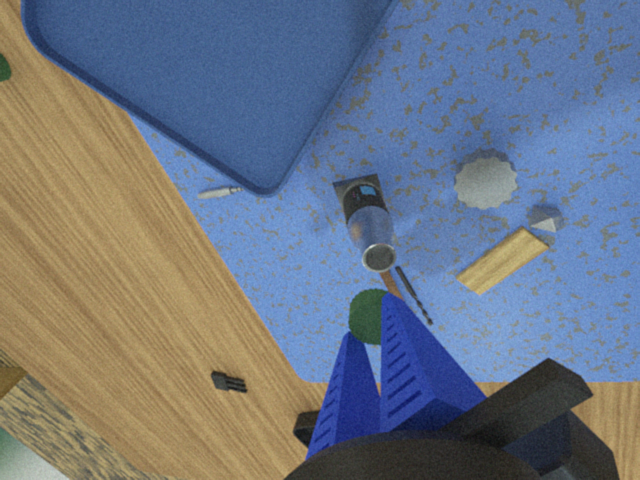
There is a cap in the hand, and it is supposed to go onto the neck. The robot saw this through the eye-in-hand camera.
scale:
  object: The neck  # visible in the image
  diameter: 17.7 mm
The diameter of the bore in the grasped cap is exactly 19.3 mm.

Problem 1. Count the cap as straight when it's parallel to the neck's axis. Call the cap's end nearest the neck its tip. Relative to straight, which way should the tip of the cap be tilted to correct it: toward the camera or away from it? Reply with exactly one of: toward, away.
toward
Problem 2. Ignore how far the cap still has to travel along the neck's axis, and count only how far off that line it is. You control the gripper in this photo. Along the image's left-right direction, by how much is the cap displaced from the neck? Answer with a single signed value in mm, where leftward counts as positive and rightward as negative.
+8 mm
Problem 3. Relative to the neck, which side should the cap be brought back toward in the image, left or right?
Right
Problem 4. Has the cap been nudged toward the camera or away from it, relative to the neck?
Away from it
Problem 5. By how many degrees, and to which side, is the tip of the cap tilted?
8° to the right
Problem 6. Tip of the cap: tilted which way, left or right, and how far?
8° to the right
